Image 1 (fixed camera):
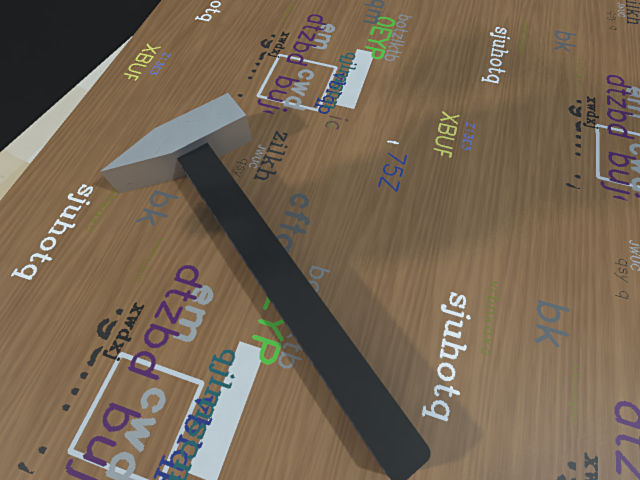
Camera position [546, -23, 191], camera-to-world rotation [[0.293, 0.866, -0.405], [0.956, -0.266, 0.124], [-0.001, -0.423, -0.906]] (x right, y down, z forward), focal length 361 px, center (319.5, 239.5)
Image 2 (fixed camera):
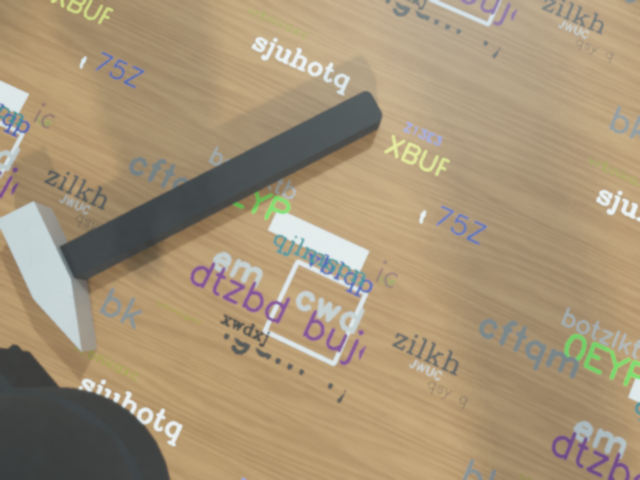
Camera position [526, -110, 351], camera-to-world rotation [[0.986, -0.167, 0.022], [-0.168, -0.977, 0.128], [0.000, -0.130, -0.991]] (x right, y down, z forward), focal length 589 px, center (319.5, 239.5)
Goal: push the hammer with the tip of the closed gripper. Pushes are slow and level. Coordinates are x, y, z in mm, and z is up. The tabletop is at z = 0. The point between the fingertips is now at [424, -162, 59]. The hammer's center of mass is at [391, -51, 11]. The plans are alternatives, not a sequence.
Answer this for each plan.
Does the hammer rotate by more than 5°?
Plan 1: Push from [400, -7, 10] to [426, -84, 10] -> Yes
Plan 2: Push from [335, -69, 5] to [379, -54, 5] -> No
